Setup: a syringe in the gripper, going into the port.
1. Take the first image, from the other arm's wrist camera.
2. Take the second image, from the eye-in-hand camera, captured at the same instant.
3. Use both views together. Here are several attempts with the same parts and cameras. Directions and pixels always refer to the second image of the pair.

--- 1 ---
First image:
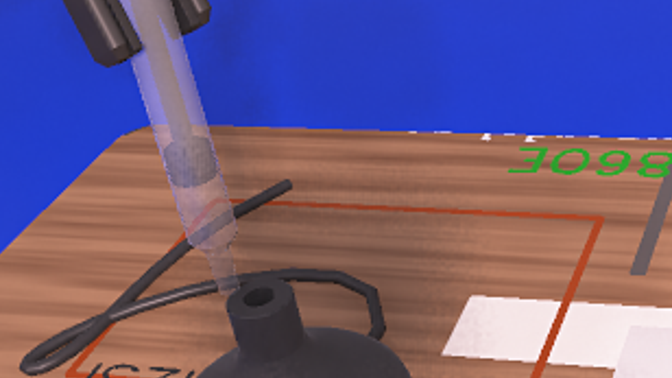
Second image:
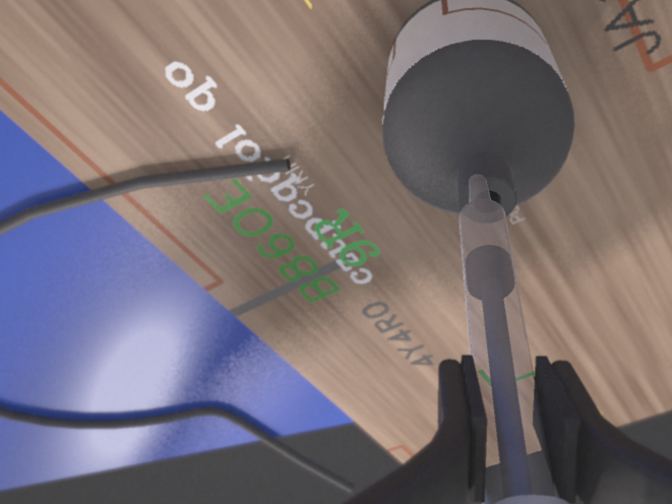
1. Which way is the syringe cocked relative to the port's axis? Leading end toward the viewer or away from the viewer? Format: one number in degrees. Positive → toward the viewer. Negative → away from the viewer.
0
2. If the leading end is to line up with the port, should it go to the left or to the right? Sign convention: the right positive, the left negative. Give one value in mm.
1.6
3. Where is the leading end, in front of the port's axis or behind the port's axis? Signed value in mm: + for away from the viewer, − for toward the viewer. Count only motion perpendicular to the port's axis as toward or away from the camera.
-6.5
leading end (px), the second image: [477, 181]
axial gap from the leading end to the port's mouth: 0.6 mm

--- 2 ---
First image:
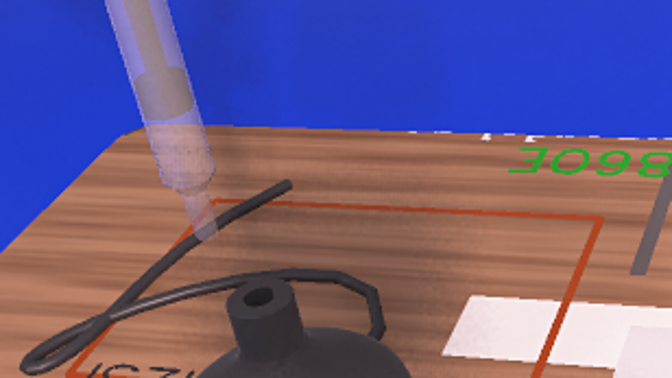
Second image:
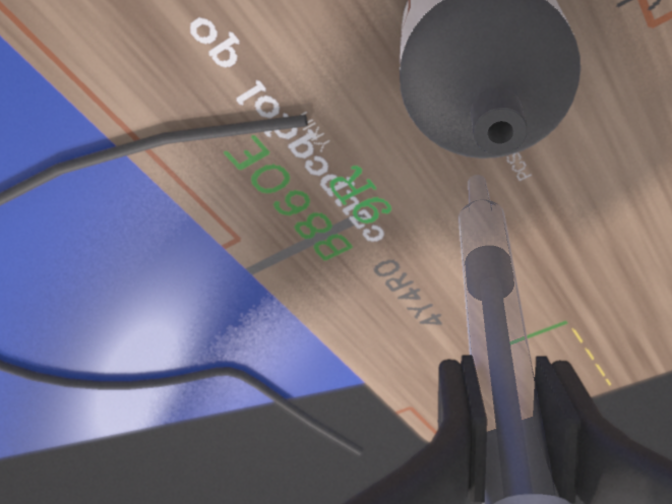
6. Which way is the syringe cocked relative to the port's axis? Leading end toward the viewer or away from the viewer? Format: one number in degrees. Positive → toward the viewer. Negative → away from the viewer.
0
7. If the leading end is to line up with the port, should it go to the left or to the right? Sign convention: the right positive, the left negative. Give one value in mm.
7.3
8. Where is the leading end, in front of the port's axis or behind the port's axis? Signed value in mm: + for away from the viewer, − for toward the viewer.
0.0
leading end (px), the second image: [476, 182]
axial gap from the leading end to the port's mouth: 19.0 mm

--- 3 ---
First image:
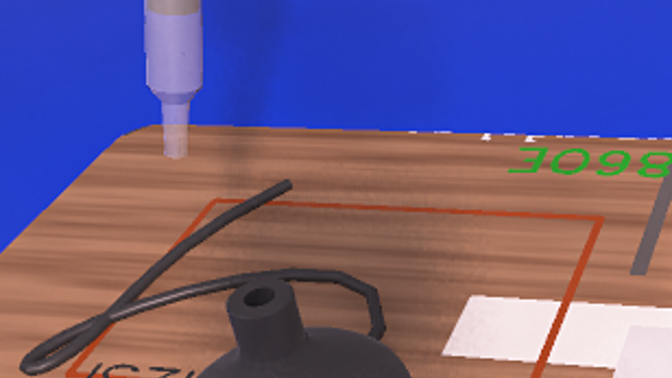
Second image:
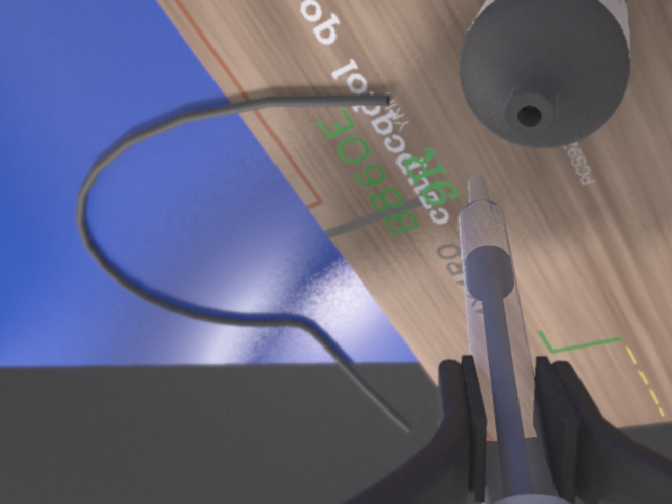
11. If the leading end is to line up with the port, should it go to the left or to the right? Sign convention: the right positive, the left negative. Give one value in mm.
7.4
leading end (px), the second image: [476, 182]
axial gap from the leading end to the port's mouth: 35.9 mm
